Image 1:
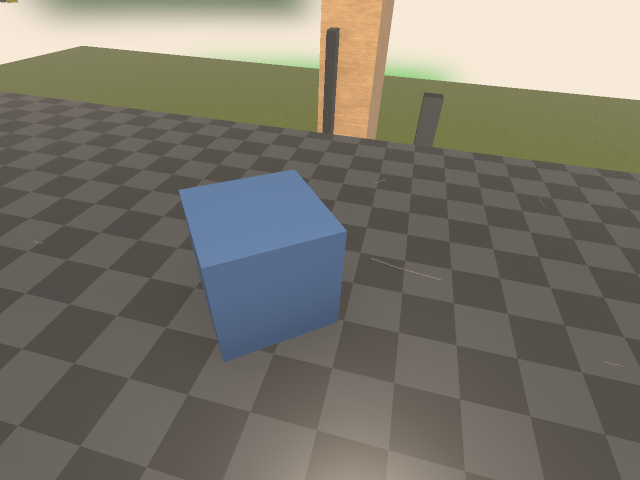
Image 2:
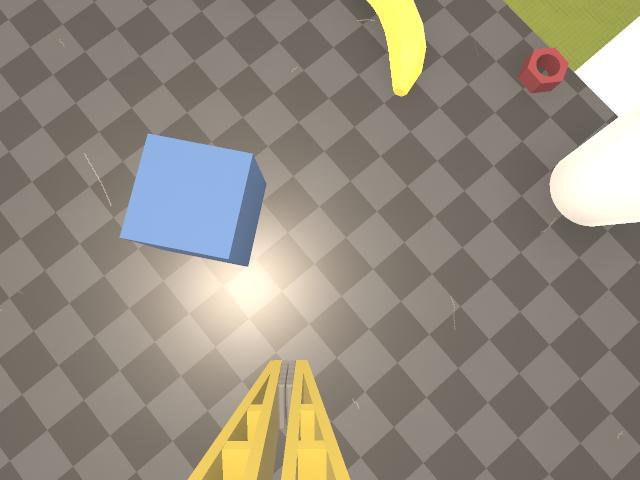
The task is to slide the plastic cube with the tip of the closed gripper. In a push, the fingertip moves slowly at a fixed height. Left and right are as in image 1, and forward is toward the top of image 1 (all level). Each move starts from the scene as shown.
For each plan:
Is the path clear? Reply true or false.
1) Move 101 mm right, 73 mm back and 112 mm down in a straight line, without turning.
false
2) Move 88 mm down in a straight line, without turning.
true
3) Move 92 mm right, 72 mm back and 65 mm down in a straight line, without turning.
true
